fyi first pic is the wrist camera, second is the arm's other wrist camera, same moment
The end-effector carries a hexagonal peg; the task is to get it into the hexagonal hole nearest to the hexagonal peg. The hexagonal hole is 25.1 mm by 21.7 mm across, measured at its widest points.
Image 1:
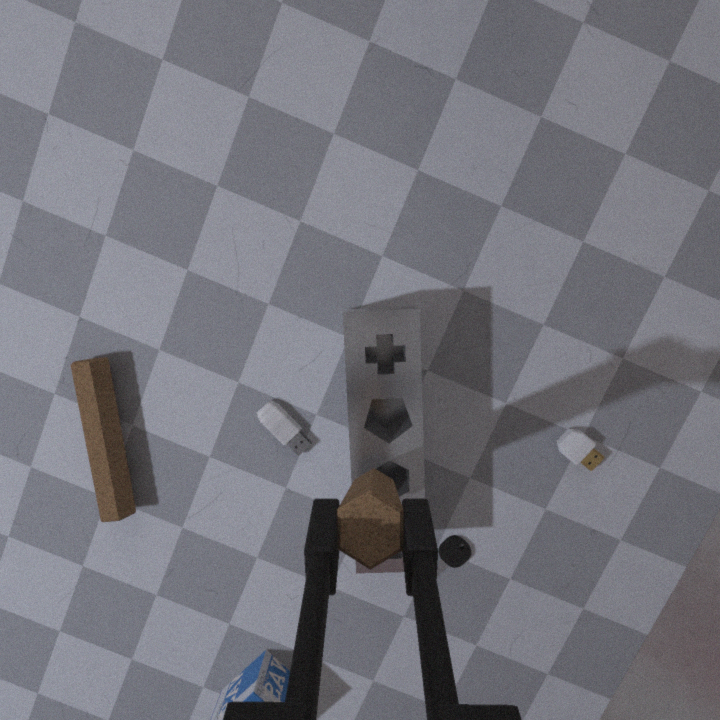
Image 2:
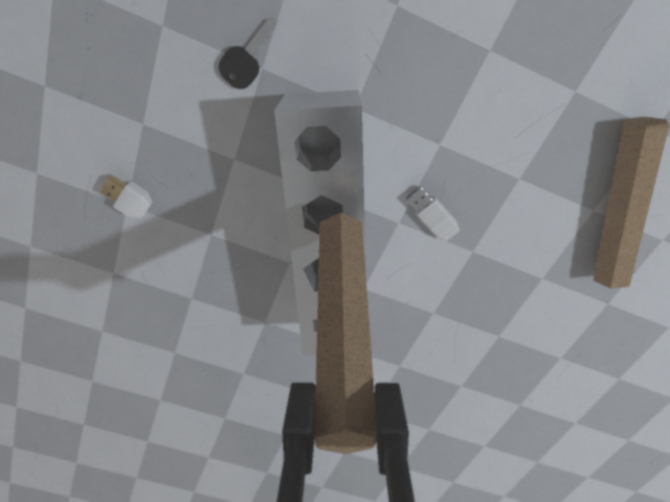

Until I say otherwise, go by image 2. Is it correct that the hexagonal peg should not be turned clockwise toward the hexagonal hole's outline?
Yes
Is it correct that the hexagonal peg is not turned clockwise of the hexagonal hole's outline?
No
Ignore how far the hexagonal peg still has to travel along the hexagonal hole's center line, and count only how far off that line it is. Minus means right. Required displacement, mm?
10 mm
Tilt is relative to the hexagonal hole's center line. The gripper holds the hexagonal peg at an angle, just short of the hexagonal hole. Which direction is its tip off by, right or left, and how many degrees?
Left, 2 degrees
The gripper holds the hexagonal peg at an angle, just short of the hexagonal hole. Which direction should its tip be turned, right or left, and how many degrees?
Right, 2 degrees
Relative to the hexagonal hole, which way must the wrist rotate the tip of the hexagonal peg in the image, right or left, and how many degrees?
Right, 2 degrees
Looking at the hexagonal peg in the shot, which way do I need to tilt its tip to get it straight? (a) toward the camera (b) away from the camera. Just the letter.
b
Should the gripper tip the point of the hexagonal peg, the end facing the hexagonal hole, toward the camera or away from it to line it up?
Away from it
